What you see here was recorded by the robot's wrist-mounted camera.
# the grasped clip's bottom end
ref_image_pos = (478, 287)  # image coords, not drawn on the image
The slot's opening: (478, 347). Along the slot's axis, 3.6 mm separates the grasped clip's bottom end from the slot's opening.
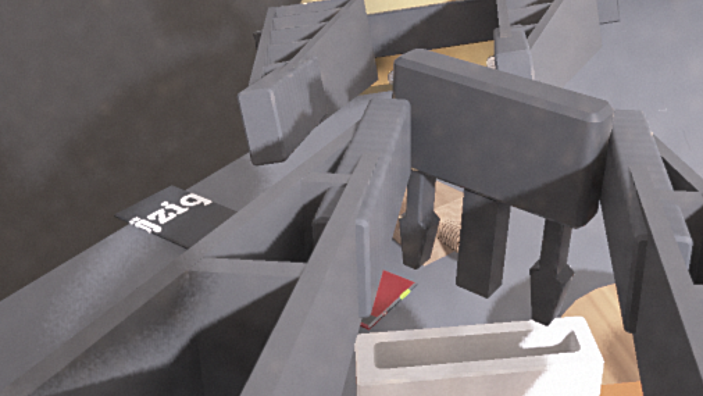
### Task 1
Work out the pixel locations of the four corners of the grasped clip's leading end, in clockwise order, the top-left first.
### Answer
(401, 263), (417, 251), (560, 311), (547, 327)
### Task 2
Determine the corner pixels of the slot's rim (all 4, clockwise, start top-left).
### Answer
(372, 342), (572, 326), (583, 351), (374, 369)
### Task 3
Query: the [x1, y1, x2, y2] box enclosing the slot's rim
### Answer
[372, 326, 583, 369]
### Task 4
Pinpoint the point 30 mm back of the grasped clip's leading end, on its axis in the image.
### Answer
(494, 130)
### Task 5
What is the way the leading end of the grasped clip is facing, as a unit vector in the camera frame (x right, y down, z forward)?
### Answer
[-0.08, 0.92, 0.38]
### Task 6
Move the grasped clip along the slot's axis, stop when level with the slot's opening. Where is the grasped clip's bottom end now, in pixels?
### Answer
(477, 304)
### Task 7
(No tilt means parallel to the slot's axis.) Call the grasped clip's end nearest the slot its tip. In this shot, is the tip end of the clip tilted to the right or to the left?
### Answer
It's tilted to the left.
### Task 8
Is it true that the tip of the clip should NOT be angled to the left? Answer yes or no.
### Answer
yes
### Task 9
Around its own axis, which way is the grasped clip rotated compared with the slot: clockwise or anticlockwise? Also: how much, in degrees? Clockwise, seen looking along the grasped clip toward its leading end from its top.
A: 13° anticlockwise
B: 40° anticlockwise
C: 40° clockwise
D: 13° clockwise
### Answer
C
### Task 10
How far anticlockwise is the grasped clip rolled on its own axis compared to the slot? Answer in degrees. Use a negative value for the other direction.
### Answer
-40
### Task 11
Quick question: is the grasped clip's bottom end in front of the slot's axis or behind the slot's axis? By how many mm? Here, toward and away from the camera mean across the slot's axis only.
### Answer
Behind, 11.0 mm
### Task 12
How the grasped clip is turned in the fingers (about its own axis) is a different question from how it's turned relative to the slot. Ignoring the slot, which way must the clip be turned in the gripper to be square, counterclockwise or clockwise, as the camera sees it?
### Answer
It must be turned counterclockwise in the gripper.
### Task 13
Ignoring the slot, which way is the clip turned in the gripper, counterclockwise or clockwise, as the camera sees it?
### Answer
It's turned clockwise in the gripper.
